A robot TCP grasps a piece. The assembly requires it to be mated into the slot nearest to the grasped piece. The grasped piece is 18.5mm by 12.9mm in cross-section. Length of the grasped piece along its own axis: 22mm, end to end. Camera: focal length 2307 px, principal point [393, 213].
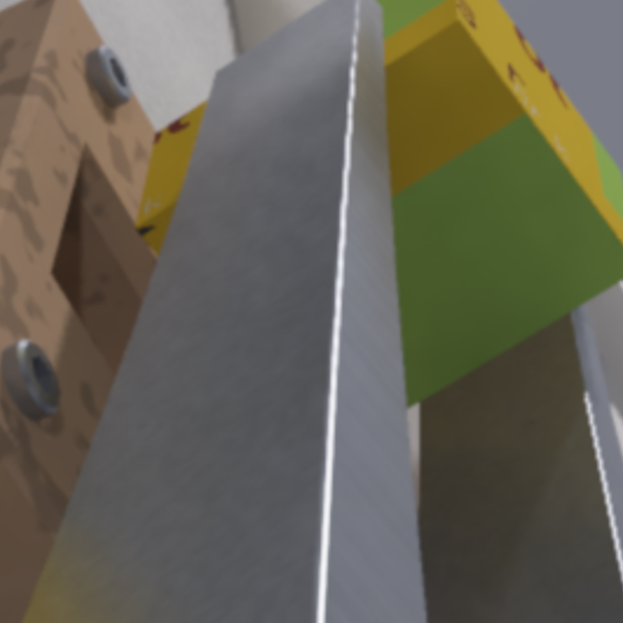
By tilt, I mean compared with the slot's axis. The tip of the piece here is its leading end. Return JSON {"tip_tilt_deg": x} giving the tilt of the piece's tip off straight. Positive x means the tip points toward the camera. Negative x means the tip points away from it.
{"tip_tilt_deg": -3}
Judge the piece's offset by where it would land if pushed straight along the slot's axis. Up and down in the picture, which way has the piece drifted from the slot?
Up
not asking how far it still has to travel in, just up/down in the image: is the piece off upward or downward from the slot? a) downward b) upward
b
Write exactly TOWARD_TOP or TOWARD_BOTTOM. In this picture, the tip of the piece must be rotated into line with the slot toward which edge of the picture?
TOWARD_TOP
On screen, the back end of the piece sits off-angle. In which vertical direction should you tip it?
Down
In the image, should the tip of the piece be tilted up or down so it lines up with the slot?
up
